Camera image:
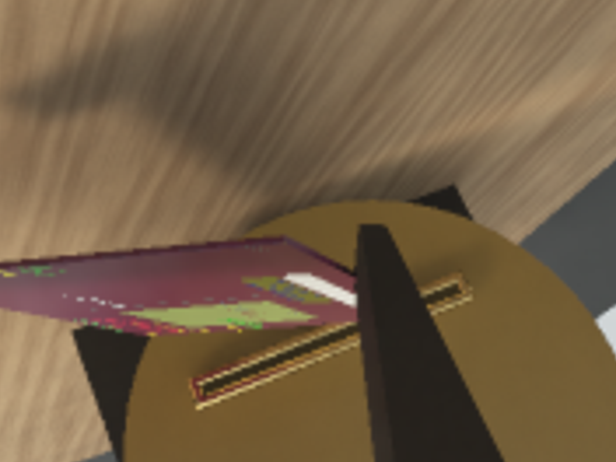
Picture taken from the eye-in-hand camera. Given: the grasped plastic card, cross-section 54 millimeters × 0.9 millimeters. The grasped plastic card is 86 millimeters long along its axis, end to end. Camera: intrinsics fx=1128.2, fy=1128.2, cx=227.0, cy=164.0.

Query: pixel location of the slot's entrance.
(333, 337)

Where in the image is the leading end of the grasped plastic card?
(284, 324)

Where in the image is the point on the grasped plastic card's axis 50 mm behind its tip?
(179, 294)

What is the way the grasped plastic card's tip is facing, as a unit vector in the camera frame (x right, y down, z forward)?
[0.35, 0.21, 0.91]

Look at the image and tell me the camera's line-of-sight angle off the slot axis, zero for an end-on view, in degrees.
15 deg

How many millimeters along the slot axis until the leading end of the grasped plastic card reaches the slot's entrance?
Unclear from this far: probably 8 to 31 mm. A closer look would settle it.

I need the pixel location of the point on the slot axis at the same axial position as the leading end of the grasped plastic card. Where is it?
(341, 315)

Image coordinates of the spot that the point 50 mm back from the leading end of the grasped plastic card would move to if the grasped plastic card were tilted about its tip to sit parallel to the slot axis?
(301, 232)

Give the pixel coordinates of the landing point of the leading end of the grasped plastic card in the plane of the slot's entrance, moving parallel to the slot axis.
(280, 346)

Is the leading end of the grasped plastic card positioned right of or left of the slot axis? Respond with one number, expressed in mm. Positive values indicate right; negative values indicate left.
-10

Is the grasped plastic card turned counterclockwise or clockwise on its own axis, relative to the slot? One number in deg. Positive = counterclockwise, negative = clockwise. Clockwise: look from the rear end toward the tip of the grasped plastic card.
-22

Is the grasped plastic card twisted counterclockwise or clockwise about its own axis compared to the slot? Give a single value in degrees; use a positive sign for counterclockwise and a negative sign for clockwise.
-22

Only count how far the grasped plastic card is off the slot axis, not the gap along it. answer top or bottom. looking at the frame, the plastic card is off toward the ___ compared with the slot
bottom

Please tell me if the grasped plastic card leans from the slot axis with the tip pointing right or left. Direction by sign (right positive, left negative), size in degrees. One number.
20

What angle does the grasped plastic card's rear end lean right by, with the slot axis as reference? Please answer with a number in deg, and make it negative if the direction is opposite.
-20

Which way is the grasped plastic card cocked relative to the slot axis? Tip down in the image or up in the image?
up
